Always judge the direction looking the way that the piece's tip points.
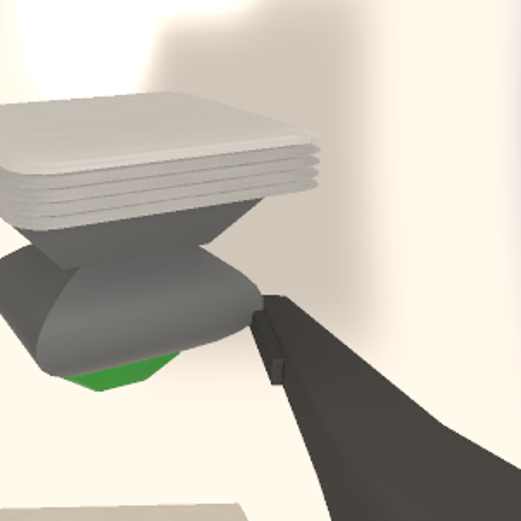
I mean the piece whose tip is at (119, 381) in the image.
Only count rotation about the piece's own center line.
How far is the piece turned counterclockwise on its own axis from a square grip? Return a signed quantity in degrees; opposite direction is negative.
+25.4
